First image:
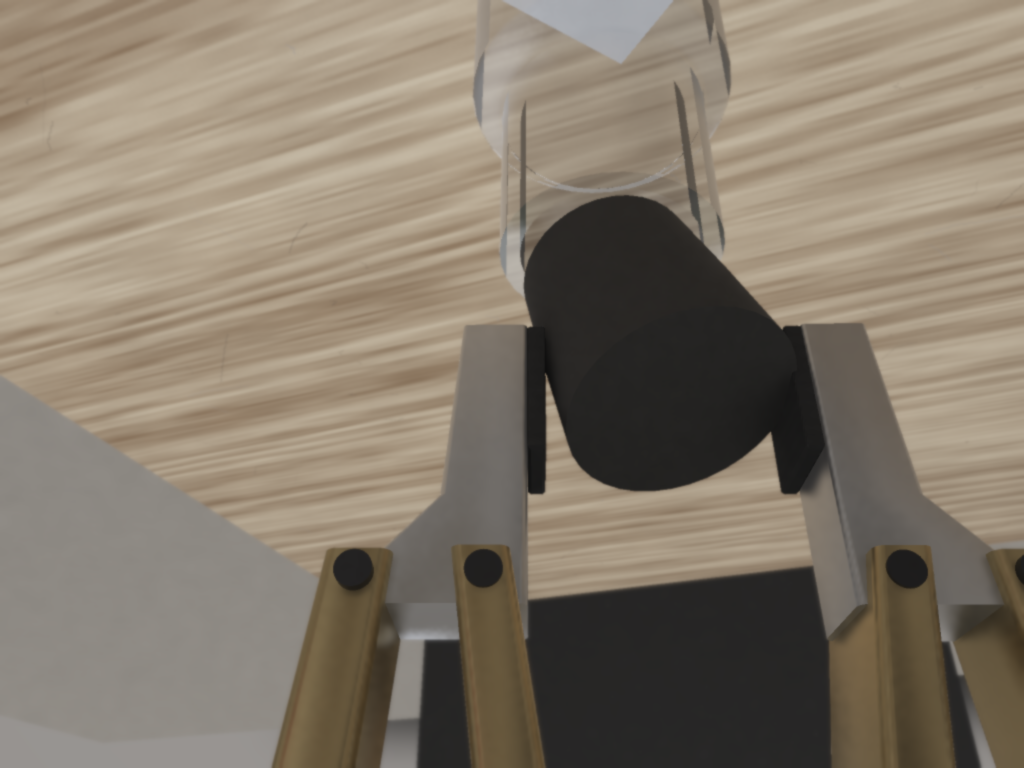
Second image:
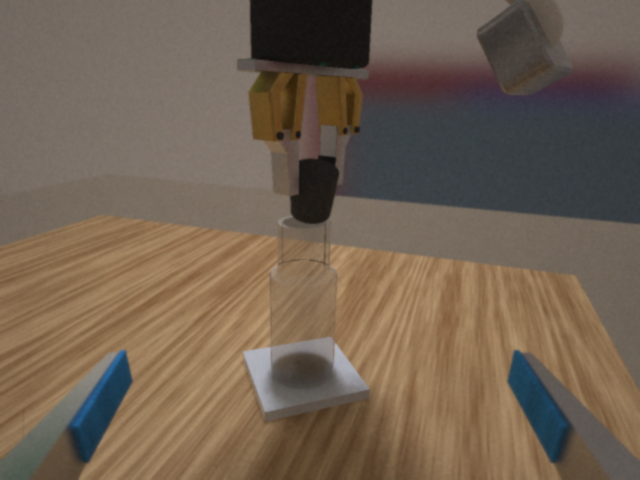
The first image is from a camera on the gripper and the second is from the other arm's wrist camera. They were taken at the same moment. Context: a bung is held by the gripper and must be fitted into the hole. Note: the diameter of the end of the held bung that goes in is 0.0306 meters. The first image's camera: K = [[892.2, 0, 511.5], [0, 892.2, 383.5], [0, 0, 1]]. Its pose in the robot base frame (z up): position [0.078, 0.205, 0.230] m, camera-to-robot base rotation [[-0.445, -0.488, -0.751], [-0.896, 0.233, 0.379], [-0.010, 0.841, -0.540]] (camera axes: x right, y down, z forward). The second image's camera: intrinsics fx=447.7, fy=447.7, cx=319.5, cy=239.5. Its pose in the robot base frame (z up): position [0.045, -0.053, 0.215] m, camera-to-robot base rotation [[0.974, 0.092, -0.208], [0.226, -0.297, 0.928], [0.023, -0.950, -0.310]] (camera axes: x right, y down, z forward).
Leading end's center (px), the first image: (608, 274)
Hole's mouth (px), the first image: (611, 254)
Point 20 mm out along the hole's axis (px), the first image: (617, 350)
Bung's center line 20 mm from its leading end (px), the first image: (650, 348)
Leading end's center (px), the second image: (310, 211)
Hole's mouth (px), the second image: (304, 222)
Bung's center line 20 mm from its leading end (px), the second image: (312, 187)
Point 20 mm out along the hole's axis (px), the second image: (304, 194)
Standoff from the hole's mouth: 8 mm
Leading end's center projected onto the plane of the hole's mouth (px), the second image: (310, 223)
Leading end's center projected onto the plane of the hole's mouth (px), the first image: (605, 235)
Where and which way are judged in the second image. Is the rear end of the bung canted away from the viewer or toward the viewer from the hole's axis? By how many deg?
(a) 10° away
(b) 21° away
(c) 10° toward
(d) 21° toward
d
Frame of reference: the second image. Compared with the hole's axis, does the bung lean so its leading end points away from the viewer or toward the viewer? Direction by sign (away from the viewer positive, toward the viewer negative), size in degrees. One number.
21
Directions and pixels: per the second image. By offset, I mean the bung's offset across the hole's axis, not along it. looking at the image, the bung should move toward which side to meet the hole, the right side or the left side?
the left side
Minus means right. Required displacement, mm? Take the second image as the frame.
4 mm
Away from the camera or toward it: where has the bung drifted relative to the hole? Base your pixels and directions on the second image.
Toward it
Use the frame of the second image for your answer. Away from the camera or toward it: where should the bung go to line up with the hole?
Away from it
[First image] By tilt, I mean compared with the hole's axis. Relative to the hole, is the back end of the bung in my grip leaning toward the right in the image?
Yes
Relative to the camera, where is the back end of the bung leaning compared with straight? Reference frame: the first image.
Toward the camera
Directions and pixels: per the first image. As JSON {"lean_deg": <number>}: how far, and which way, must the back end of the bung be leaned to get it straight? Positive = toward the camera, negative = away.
{"lean_deg": -15}
